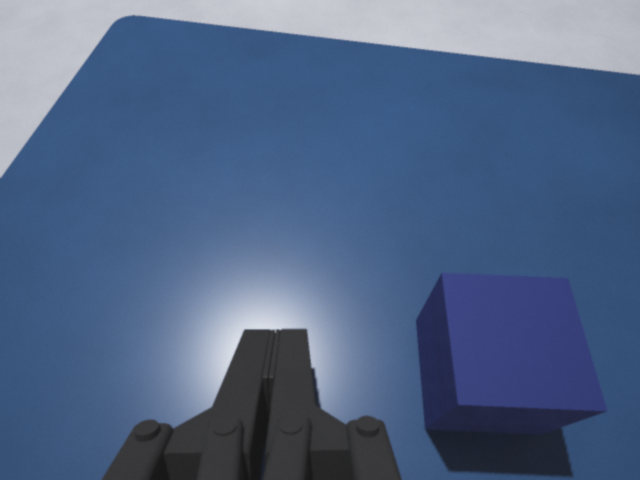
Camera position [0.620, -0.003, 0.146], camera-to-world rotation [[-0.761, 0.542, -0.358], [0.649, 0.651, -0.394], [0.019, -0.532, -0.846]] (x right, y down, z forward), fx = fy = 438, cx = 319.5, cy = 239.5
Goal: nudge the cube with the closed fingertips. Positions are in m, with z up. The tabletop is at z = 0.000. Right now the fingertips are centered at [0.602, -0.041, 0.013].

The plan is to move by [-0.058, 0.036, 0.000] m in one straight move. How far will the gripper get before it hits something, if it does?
About 0.030 m

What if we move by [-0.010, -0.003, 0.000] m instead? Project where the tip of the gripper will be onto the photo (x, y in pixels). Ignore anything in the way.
[294, 331]

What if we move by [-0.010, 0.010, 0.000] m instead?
[322, 364]

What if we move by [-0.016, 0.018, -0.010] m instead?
[352, 378]

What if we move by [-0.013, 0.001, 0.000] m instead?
[311, 335]
